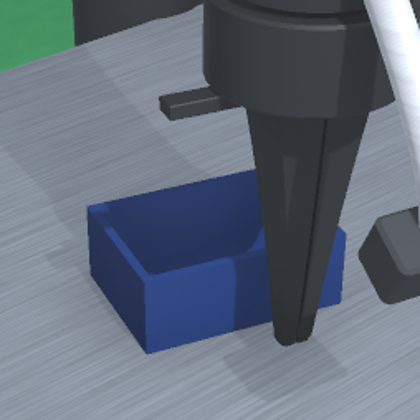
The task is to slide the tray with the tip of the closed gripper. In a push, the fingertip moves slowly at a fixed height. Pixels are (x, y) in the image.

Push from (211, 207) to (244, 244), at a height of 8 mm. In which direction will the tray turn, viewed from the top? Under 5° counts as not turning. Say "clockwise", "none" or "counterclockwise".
clockwise
